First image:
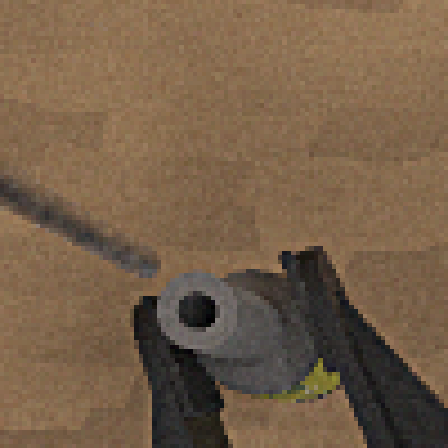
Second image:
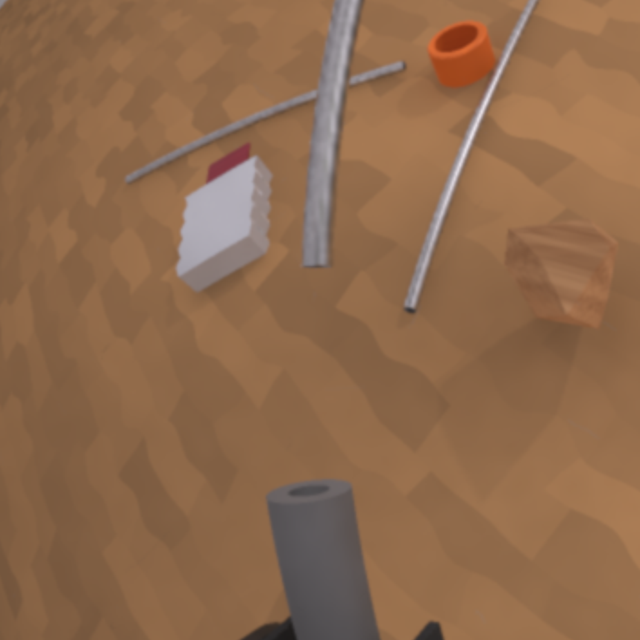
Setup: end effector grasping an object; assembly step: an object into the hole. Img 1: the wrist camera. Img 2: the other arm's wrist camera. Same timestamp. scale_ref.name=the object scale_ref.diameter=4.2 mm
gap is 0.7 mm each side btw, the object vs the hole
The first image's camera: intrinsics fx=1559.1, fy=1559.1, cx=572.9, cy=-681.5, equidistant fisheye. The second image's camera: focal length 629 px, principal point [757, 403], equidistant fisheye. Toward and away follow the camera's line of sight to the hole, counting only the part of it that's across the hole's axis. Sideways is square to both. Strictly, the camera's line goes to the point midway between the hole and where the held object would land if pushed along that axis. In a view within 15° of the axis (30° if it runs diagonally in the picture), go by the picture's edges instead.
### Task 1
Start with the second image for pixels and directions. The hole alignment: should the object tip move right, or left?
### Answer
Left
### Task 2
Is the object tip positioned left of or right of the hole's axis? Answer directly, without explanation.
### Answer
Right
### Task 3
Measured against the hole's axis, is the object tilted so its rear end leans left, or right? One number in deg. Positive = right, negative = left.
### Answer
1
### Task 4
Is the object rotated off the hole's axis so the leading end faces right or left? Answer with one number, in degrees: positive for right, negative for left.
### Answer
-1
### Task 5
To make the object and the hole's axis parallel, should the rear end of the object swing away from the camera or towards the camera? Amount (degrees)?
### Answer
Away, 1 deg
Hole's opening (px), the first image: [197, 310]
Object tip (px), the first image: [144, 262]
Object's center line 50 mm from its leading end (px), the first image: [9, 187]
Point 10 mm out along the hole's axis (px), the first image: [178, 303]
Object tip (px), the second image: [317, 266]
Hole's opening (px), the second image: [308, 490]
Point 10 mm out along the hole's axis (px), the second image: [298, 408]
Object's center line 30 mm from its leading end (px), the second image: [342, 36]
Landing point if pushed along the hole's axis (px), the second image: [331, 484]
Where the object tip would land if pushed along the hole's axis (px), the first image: [199, 287]
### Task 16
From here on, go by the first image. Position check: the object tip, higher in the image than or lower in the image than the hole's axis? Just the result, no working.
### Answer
Higher
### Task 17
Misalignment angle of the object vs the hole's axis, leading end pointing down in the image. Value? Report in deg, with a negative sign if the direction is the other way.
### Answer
1
